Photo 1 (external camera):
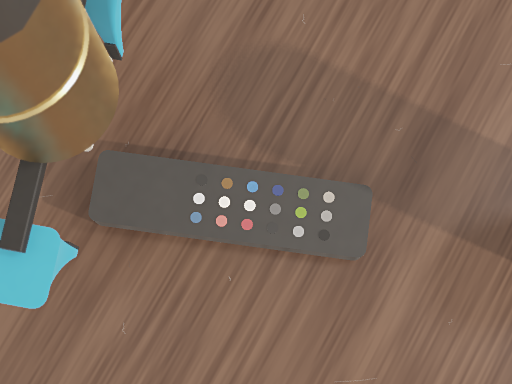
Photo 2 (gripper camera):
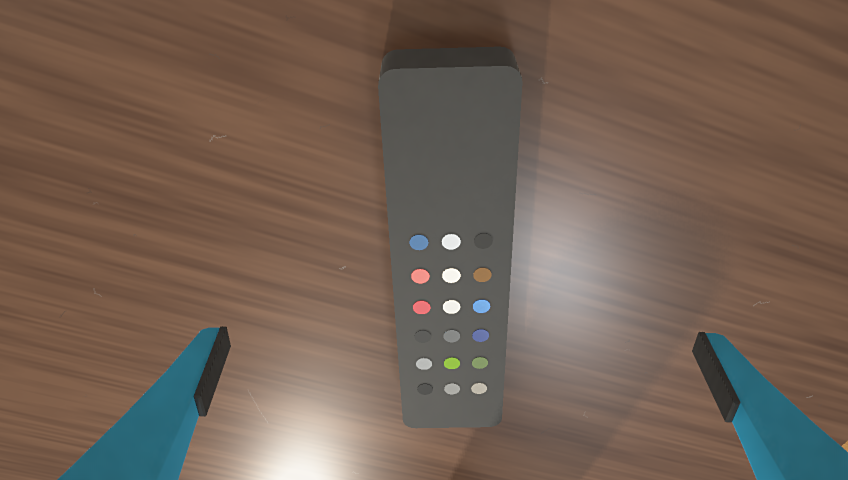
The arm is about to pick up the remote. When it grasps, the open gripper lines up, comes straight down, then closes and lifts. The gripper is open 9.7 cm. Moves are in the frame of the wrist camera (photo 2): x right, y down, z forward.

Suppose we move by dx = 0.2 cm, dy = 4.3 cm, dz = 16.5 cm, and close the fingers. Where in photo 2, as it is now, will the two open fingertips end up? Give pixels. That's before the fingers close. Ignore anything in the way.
(342, 374) and (550, 376)

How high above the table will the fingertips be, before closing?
0.6 cm

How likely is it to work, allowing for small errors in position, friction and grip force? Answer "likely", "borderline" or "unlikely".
likely
